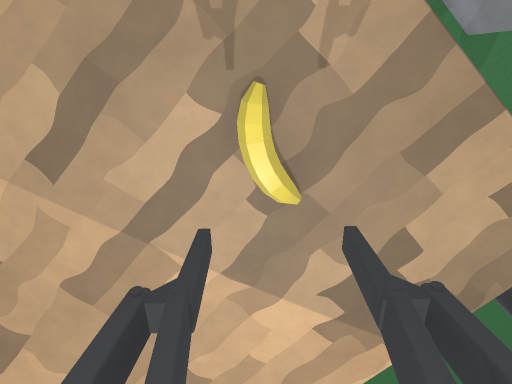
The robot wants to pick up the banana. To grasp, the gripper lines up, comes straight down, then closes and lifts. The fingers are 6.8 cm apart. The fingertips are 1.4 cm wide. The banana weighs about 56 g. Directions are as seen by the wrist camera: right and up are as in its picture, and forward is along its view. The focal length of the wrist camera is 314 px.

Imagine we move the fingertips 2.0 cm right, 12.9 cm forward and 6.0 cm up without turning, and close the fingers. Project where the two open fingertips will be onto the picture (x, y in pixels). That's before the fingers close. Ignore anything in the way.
(252, 154) and (325, 153)

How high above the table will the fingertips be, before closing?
1.6 cm

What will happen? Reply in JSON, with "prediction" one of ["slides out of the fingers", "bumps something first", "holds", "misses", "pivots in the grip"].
{"prediction": "bumps something first"}

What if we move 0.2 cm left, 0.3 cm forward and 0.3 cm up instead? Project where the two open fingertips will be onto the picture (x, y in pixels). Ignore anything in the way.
(208, 233) and (337, 230)

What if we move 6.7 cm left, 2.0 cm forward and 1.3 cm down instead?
(100, 258) and (217, 256)

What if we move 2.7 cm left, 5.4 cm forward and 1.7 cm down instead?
(182, 253) and (281, 251)

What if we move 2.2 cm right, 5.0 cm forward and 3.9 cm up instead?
(254, 171) and (355, 169)
